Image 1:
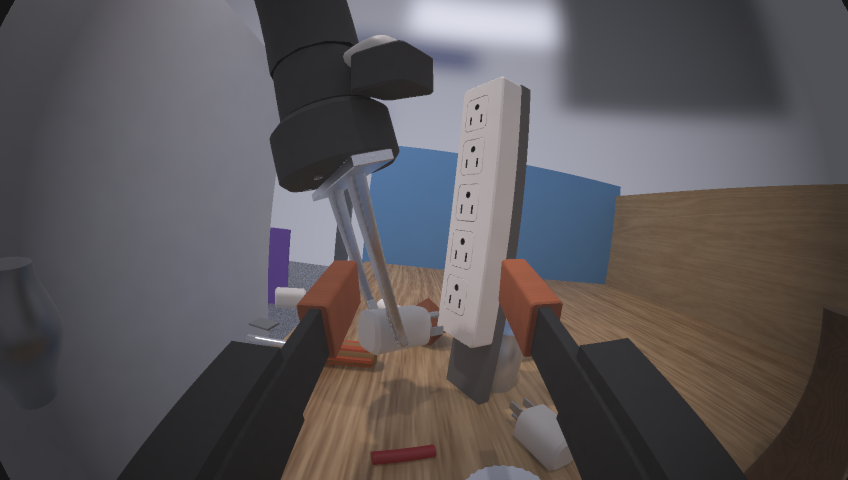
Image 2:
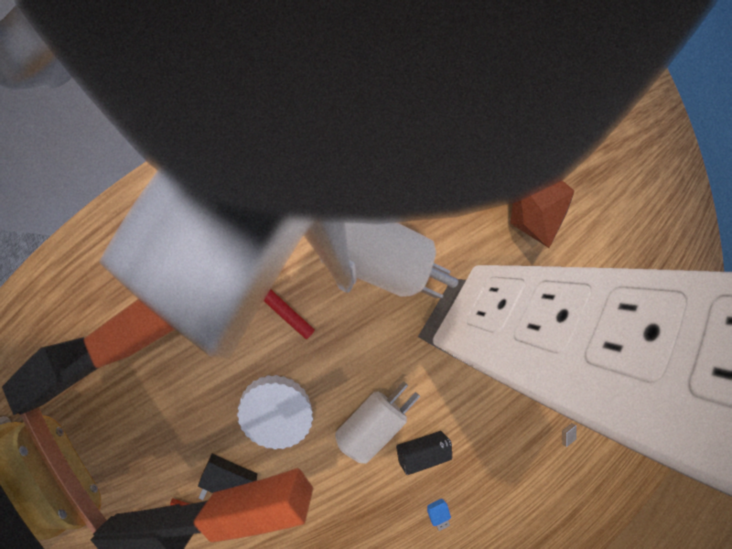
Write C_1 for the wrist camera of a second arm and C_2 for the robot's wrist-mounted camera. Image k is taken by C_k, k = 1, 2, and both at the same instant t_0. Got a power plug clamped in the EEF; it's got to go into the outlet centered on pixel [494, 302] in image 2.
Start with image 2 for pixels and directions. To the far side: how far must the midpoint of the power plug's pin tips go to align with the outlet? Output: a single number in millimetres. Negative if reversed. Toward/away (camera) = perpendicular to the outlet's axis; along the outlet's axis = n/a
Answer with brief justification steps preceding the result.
Image 2: leading end at (449, 284), outlet at (494, 302)
Image 1: leading end at (437, 321), outlet at (455, 294)
Let g be the gap along the axis, d the offset away from image 2's camera, and s the offset downward in image 2
s ≈ 5.4 mm
In image 2 it looks 22.7 mm out along the axis: 0.83 g + 0.56 d - 0.01 s = 22.7
In image 1 it looks 19.9 mm across the axis (down is positive): 0.86 d + 0.51 s = 19.9
Solving: g = 14.0 mm, d = 19.9 mm
So: -19.9

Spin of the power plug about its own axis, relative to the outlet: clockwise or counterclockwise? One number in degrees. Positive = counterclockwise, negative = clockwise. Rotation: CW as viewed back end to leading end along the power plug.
9

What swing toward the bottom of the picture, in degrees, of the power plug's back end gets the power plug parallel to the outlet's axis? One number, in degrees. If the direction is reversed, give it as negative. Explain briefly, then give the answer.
Leading end at (449, 284)
50 mm back along its center line: (355, 241)
If it were straight, that would be at (363, 224)
The difference has a component of 18.1 px toward the bottom of the picture
At about 2.28 px/mm, that's 18.1 / 2.28 = 7.9 mm
Its back end leans asin(7.9 / 50) = 9° that way, so its leading end points toward the top of the picture
So: -9
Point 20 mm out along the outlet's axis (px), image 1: (433, 295)
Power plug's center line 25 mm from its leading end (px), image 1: (411, 325)
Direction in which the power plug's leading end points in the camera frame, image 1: [0.75, 0.04, 0.66]
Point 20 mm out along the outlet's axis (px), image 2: (462, 279)
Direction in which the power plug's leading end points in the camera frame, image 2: [0.89, 0.38, 0.24]
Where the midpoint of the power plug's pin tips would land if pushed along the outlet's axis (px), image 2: (469, 299)
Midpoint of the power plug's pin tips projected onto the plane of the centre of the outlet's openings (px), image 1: (452, 320)

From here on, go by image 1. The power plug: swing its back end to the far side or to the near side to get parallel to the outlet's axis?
Far side

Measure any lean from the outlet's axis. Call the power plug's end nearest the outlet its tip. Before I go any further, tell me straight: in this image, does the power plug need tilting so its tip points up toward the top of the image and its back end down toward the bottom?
No
